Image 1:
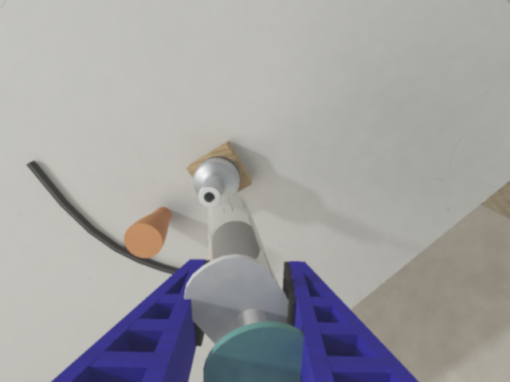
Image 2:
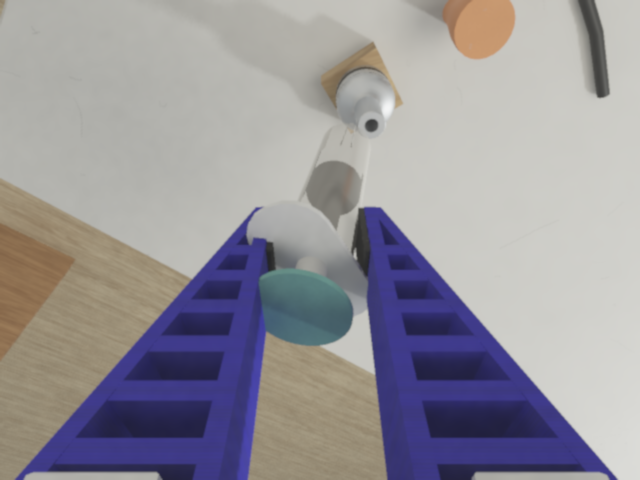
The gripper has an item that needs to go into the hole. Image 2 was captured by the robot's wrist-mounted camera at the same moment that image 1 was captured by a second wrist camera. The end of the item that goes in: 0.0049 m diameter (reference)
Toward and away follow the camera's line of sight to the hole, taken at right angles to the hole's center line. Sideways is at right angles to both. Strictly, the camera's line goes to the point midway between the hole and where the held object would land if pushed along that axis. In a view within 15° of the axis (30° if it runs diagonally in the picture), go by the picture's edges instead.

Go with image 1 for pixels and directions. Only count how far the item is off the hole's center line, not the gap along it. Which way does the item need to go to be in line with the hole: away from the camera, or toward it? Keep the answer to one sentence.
It needs to go away from the camera.

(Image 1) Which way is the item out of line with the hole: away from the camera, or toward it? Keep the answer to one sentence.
It is out of line toward the camera.

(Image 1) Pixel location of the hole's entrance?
(209, 197)

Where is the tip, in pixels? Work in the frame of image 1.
(225, 197)

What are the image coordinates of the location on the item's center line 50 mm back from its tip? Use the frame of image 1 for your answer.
(234, 239)

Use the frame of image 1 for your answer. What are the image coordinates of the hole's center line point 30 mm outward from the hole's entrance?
(199, 218)

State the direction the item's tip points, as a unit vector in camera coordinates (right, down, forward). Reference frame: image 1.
[-0.16, -0.32, 0.93]

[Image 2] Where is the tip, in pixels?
(351, 126)

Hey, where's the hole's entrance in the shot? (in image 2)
(371, 125)

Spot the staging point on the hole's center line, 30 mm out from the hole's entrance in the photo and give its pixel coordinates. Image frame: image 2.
(379, 155)

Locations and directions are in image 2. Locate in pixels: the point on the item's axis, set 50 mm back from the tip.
(336, 181)

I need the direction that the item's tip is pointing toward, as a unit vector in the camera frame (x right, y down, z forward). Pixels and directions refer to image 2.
[0.17, -0.61, 0.77]

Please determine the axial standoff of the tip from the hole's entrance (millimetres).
0.5 mm

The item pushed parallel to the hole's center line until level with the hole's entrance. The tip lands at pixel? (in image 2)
(351, 126)

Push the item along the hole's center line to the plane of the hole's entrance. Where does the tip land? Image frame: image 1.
(225, 196)
